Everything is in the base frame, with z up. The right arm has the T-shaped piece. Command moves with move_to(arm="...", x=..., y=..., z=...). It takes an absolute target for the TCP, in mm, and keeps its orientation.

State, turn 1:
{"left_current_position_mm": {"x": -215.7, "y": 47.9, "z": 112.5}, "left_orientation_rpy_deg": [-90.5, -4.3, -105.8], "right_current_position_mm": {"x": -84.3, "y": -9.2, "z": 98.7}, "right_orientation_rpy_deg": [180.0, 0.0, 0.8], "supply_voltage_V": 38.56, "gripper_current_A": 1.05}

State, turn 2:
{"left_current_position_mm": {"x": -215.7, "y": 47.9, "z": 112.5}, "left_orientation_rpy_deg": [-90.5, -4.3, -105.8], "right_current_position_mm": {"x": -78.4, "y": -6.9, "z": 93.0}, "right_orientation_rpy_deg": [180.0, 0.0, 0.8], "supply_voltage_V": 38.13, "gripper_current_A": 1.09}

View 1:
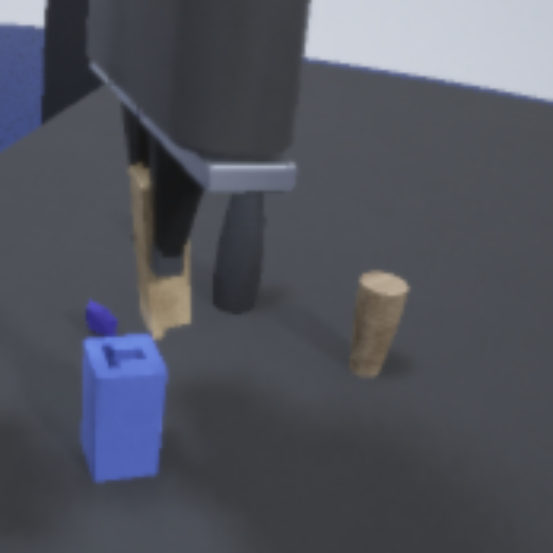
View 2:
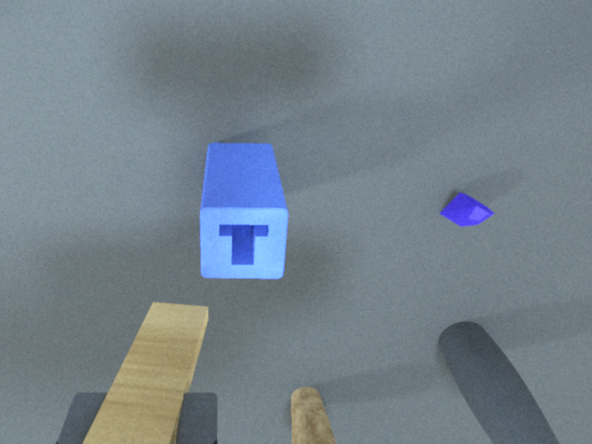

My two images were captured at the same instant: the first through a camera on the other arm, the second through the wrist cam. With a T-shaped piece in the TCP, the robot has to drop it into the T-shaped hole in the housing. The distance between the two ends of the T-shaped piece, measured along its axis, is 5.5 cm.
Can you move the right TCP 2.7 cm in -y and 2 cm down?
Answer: move_to(arm="right", x=-78.4, y=-33.9, z=73.0)
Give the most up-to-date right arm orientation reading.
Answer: [180.0, 0.0, 0.8]
